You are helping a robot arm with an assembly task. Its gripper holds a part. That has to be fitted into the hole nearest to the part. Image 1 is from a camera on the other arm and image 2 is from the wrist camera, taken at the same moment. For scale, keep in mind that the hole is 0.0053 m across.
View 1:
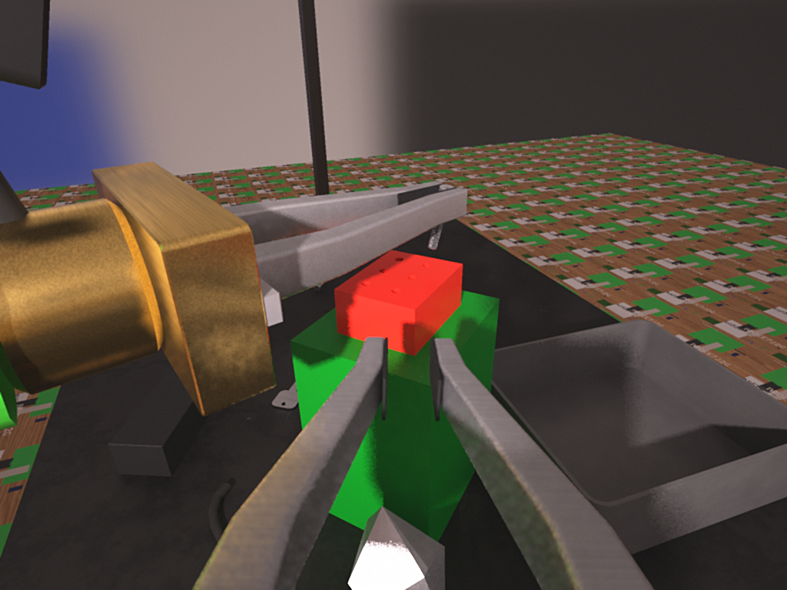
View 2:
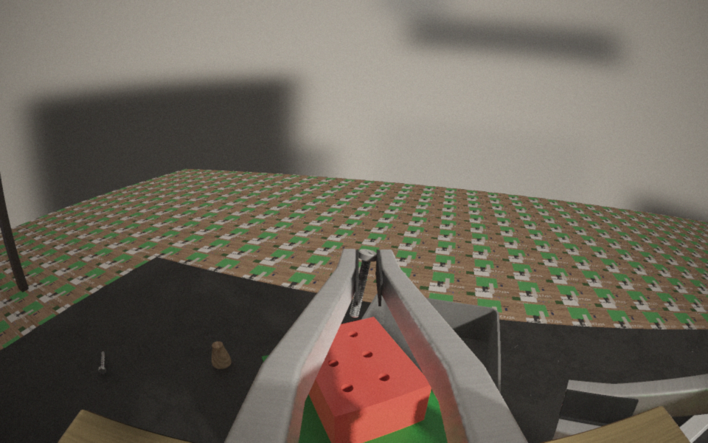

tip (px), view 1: (432, 247)
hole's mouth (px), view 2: (353, 334)
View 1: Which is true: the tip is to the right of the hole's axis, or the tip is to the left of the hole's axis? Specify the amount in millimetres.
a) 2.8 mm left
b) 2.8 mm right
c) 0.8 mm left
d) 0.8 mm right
b
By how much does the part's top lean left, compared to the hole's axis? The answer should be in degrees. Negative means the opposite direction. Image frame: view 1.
-13
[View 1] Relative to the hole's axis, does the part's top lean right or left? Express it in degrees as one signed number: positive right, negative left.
13
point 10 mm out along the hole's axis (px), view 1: (427, 248)
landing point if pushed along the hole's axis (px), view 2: (353, 330)
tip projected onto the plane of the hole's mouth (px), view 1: (431, 263)
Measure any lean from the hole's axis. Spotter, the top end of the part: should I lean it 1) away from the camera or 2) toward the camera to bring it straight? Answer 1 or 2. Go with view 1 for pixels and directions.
1
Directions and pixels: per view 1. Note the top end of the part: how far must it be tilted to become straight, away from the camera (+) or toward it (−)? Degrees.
3°
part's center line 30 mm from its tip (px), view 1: (446, 197)
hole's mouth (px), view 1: (426, 265)
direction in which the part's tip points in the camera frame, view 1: [-0.20, 0.84, 0.51]
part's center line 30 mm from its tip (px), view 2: (366, 262)
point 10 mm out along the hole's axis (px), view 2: (353, 318)
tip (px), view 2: (353, 315)
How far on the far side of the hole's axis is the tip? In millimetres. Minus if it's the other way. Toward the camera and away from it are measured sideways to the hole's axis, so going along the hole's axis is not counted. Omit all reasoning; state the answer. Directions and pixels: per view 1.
2.3
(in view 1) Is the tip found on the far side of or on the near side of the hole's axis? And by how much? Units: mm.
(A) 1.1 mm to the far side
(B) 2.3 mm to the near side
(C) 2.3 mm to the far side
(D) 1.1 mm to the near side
C
